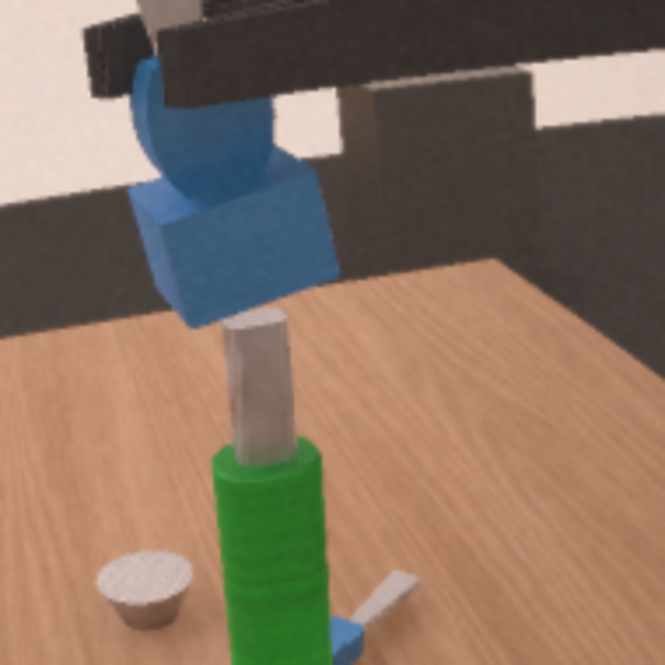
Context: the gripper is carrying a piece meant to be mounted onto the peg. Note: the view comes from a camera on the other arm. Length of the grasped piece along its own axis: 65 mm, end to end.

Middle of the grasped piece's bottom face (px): (245, 281)
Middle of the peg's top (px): (253, 318)
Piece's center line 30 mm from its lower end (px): (185, 59)
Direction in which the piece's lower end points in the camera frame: [0.28, 0.86, 0.42]
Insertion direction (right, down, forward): [0.13, 0.92, 0.37]
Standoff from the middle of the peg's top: 9.3 mm
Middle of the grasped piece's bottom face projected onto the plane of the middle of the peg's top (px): (251, 348)
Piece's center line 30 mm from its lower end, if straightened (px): (220, 49)
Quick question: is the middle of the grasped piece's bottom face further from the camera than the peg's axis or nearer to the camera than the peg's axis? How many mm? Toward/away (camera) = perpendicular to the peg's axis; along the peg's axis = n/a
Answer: Nearer, 11.3 mm
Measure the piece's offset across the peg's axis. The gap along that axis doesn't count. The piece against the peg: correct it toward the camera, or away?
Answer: away
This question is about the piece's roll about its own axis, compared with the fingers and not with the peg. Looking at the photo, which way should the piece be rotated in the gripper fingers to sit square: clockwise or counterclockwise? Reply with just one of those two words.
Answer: counterclockwise
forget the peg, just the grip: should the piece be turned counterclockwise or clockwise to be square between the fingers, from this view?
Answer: counterclockwise
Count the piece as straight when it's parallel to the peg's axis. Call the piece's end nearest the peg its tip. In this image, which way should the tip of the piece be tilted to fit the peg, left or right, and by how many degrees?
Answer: Left, 8 degrees
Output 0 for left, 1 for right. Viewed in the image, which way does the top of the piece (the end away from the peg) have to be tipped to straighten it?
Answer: 1
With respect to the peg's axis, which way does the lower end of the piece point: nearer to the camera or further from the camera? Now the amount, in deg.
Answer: Further, 5 degrees
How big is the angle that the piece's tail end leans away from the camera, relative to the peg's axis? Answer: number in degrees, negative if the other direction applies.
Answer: -5
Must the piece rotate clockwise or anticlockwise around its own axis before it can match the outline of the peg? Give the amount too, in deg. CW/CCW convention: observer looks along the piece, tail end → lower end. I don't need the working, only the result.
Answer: Clockwise, 3 degrees
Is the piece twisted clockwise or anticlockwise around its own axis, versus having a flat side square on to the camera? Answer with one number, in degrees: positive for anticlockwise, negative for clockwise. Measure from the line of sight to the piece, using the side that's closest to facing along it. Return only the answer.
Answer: 13
